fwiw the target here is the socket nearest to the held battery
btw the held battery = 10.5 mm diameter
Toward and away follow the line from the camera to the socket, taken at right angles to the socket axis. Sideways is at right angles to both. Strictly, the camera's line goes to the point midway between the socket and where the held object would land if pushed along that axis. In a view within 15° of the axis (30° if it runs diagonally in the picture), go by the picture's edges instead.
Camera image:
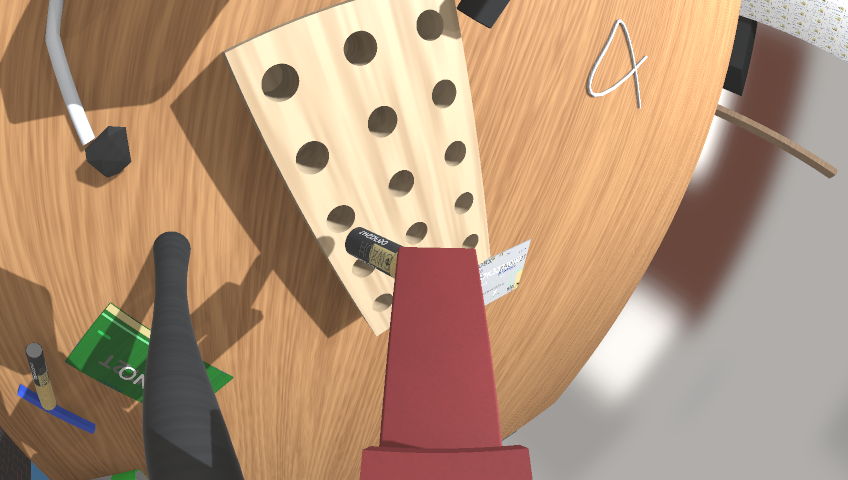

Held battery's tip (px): [355, 240]
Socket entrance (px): [341, 219]
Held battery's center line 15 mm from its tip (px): [385, 255]
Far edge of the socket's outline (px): [348, 228]
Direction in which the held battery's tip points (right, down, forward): [-0.76, -0.31, 0.56]
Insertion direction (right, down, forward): [-0.56, -0.49, 0.67]
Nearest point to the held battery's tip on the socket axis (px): [354, 235]
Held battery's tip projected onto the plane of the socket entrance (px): [342, 224]
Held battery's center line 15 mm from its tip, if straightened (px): [375, 263]
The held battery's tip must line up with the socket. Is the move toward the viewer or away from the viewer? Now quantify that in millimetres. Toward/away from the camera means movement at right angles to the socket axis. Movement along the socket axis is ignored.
Toward, 2.1 mm
